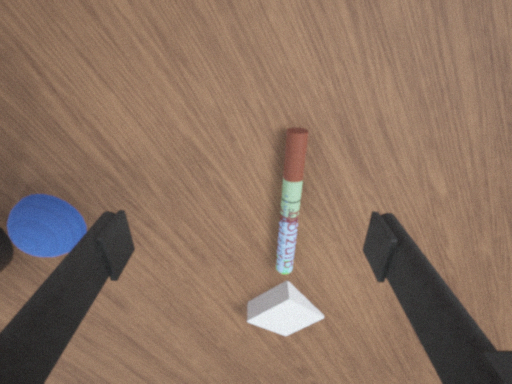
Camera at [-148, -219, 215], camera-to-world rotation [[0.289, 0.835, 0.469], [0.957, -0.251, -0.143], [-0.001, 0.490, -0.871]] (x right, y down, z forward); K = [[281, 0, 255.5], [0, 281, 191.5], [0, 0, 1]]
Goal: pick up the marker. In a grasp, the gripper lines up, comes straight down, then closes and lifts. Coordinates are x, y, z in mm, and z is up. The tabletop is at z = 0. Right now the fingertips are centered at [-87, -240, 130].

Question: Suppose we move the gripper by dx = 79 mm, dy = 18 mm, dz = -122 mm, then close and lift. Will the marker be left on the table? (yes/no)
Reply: no

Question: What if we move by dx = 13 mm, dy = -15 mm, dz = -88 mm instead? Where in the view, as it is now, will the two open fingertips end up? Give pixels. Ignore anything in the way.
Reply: [171, 170] and [302, 170]

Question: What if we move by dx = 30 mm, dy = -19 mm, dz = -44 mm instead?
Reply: [157, 230] and [311, 231]
